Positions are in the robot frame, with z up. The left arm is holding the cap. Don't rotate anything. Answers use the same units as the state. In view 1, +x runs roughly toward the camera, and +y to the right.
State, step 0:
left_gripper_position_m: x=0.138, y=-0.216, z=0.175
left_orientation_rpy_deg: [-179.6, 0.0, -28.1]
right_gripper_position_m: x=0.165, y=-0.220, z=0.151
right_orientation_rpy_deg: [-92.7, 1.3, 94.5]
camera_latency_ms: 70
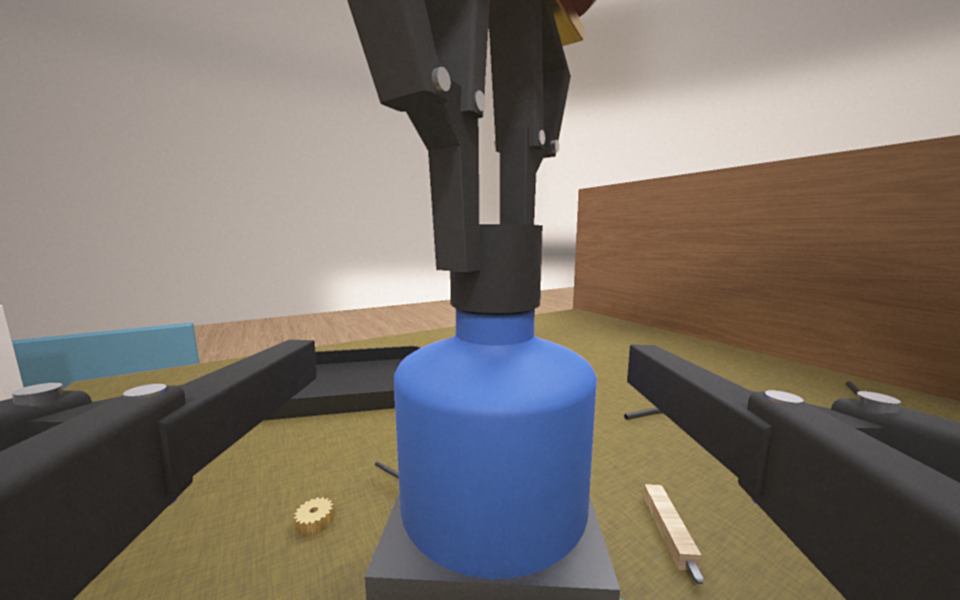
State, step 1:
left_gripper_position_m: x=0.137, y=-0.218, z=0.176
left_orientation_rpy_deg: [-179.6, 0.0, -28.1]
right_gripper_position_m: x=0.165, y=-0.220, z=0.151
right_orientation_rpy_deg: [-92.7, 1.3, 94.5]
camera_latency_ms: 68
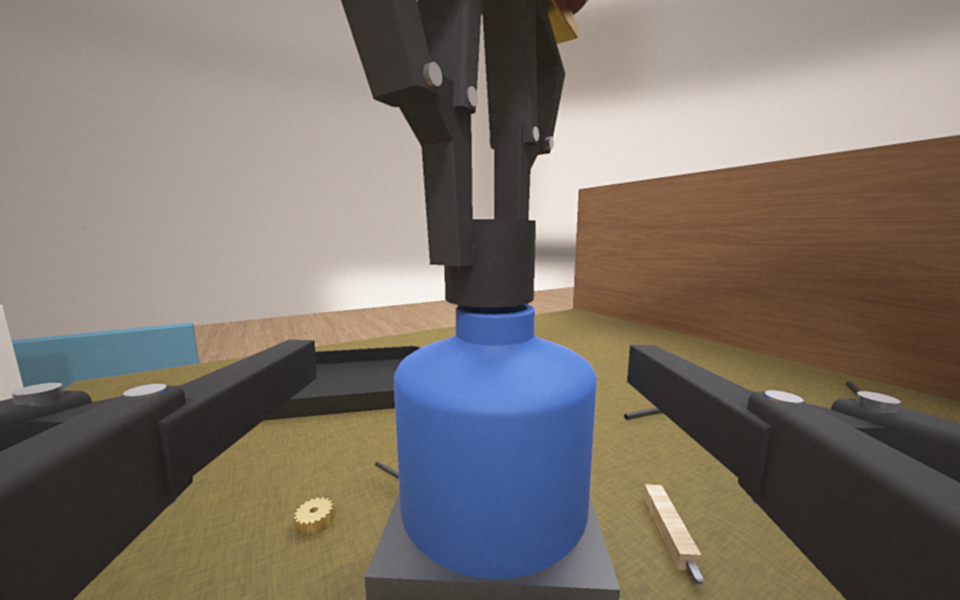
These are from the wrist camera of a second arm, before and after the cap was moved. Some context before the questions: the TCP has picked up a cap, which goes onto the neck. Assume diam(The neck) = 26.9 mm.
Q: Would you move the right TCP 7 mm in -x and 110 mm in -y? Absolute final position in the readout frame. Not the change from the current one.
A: x=0.158, y=-0.330, z=0.151
